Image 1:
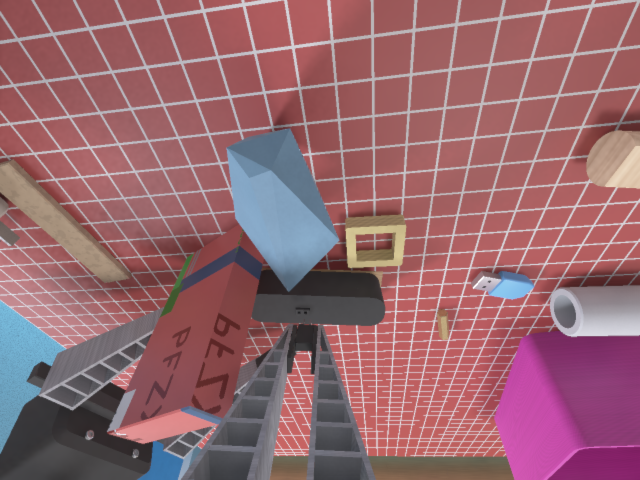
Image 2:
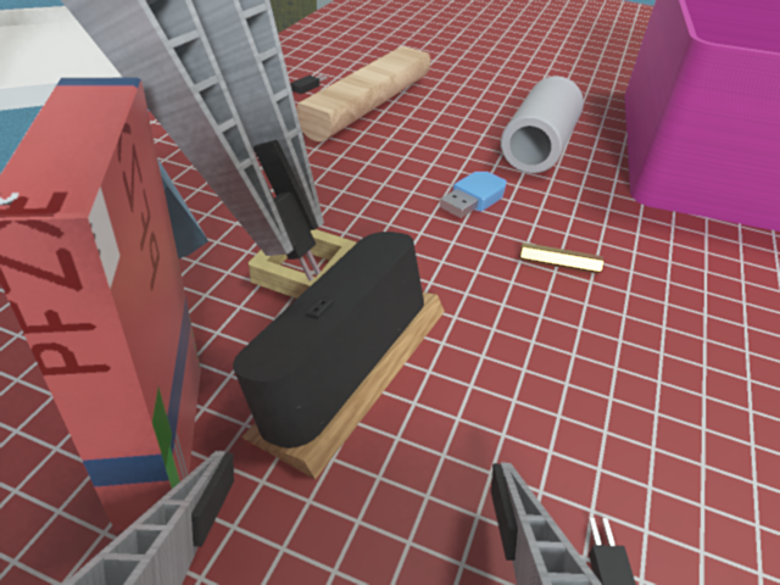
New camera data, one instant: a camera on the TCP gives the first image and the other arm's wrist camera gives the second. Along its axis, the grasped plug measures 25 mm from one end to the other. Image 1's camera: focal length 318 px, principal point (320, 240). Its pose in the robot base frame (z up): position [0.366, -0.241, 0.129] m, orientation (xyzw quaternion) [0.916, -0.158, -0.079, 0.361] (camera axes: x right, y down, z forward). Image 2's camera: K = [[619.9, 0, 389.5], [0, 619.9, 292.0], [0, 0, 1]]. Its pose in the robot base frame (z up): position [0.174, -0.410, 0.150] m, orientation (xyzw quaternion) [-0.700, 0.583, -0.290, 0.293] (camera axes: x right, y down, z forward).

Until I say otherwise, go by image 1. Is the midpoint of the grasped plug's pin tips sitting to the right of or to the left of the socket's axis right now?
Right

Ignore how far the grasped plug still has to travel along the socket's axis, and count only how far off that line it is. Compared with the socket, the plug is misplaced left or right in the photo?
Right

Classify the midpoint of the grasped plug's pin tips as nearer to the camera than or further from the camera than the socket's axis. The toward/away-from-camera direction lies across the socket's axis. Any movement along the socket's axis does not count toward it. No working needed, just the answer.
Nearer

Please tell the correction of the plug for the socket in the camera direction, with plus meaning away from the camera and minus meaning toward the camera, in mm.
+1.9 mm

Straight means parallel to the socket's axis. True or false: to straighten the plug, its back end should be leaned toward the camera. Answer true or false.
false

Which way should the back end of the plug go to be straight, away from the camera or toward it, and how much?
Away from the camera, 12 degrees.

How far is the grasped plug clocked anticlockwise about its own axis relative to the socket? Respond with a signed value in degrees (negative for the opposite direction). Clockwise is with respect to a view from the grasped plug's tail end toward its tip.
0
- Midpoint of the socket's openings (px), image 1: (302, 312)
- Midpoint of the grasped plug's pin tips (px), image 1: (307, 320)
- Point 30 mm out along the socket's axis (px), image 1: (297, 354)
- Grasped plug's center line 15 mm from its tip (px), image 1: (305, 335)
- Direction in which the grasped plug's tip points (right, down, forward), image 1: [0.03, -0.26, 0.97]
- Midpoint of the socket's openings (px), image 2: (318, 305)
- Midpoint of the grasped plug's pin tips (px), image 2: (314, 276)
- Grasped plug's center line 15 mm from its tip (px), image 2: (292, 230)
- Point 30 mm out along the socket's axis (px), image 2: (291, 212)
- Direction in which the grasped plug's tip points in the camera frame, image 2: [0.36, 0.83, 0.43]
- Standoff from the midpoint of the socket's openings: 7.6 mm
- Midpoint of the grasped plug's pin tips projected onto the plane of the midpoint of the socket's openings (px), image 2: (320, 298)
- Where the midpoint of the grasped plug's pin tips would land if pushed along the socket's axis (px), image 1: (308, 310)
